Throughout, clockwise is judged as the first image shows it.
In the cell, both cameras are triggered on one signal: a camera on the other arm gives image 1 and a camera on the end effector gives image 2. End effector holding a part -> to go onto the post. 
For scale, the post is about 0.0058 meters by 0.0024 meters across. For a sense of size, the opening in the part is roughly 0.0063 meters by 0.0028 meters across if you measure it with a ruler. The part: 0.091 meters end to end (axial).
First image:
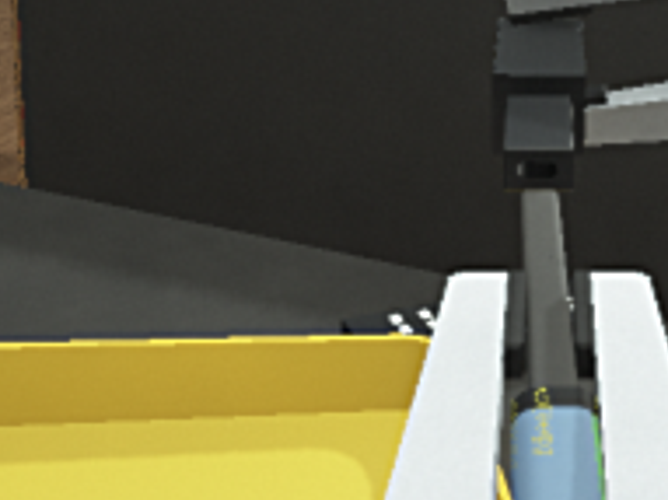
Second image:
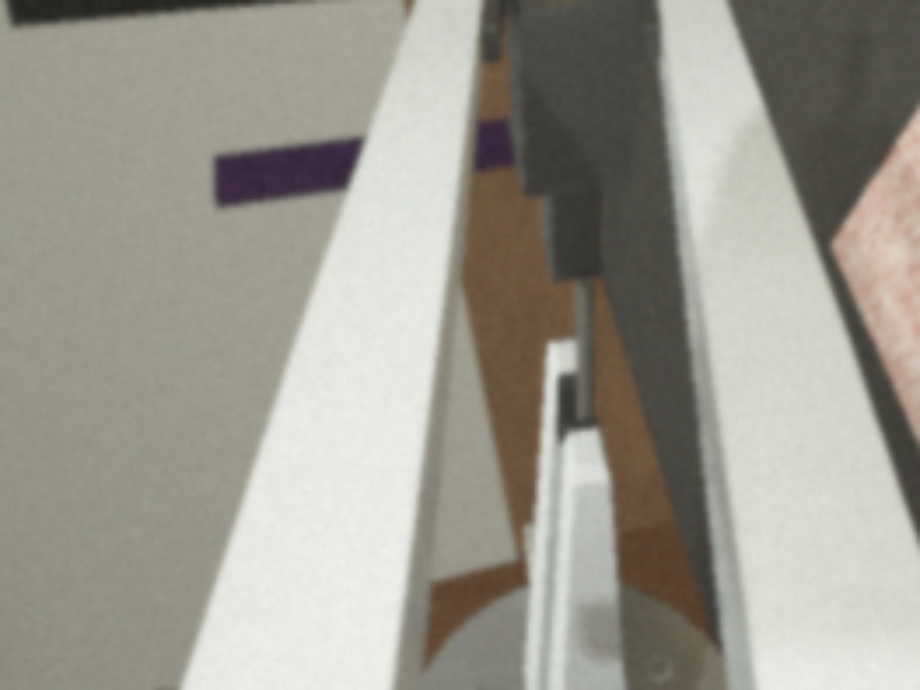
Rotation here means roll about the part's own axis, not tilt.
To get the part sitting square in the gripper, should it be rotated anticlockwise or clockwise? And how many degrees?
Anticlockwise, 10 degrees
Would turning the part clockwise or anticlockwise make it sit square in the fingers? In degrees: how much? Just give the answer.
Anticlockwise, 10 degrees
